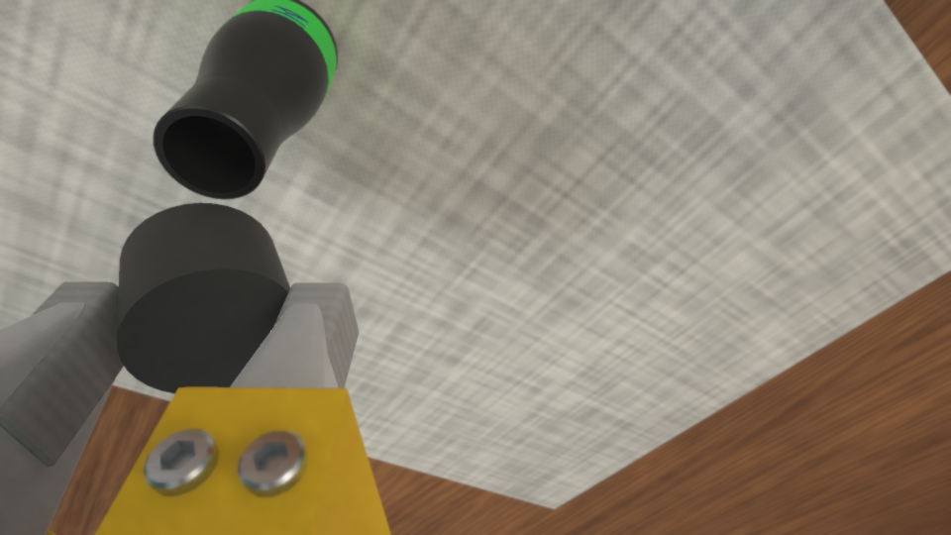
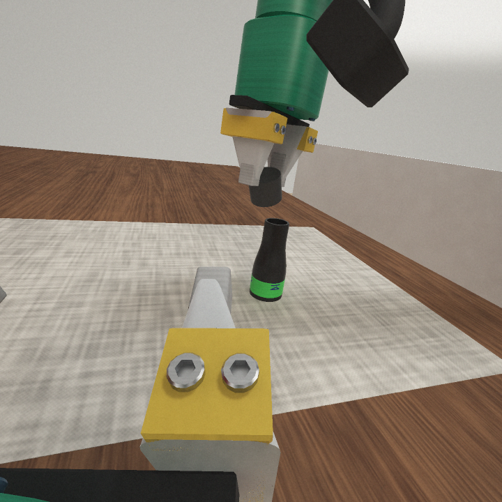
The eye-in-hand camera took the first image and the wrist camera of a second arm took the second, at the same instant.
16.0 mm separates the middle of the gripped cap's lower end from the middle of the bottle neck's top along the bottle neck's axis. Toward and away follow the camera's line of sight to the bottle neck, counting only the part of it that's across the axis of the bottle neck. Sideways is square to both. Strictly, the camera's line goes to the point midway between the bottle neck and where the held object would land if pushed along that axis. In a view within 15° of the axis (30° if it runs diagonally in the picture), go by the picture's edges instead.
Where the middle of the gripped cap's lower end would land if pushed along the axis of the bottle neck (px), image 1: (229, 215)
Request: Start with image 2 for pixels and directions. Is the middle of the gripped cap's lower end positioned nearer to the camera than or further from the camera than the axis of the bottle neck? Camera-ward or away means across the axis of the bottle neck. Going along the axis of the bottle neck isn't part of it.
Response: Further
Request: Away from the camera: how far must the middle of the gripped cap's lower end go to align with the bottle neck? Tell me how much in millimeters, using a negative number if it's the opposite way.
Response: -8
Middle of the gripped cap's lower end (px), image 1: (203, 262)
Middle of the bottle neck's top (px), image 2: (277, 221)
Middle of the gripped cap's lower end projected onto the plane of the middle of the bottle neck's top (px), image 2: (263, 217)
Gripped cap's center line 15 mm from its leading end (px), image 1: (212, 311)
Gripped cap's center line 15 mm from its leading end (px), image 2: (264, 182)
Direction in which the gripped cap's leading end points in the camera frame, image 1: [-0.48, -0.55, 0.69]
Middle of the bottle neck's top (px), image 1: (209, 156)
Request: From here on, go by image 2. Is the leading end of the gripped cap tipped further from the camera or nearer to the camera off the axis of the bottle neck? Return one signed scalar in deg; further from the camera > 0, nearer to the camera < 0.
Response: +22
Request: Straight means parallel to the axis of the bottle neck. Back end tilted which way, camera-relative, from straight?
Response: Toward the camera.
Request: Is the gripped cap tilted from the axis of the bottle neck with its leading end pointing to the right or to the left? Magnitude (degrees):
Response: 11° right
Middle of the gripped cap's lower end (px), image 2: (266, 198)
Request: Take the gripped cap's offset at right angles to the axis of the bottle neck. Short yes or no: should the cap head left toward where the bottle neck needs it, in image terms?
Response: No
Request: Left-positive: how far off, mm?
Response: 12 mm
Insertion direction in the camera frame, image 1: [-0.07, -0.64, 0.77]
